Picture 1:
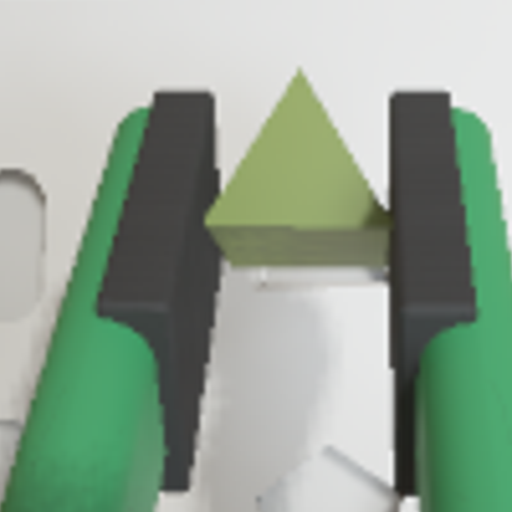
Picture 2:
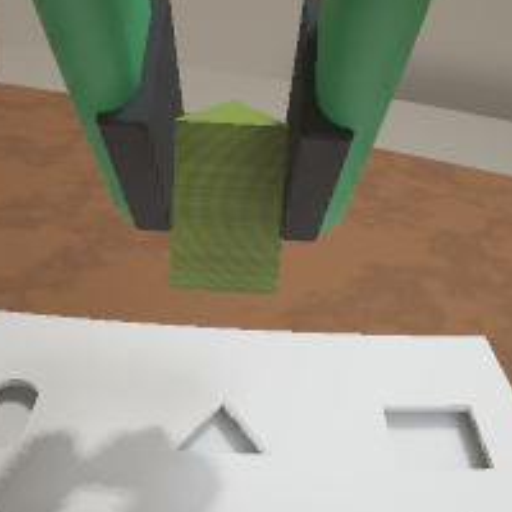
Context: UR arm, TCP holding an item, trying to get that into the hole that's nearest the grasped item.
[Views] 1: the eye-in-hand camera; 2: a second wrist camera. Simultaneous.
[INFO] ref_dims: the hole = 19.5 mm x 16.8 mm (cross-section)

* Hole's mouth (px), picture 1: x=325, y=245
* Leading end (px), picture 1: x=311, y=224
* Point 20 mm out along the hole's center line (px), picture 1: x=321, y=222
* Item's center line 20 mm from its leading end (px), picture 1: x=303, y=192
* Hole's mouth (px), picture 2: x=220, y=432
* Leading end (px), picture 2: x=225, y=276
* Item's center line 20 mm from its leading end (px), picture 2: x=230, y=173
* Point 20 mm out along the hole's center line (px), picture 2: x=223, y=360
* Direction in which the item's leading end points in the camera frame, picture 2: [-0.05, 0.92, 0.39]
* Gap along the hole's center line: 42 mm
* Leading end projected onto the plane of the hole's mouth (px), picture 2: x=216, y=444
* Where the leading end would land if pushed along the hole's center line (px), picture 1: x=322, y=271
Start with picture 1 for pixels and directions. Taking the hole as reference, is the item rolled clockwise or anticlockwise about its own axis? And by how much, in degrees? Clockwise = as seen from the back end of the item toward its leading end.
1.4 deg clockwise
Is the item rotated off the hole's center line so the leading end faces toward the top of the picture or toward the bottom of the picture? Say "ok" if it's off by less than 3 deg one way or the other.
ok
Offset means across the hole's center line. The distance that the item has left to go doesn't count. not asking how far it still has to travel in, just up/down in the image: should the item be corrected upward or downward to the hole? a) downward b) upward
b
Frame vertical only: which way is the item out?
Toward the bottom
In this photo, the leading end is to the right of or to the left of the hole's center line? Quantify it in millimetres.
0 mm
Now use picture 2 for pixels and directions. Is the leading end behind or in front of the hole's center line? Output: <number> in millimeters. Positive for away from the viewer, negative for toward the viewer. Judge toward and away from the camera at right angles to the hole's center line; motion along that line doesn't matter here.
-4
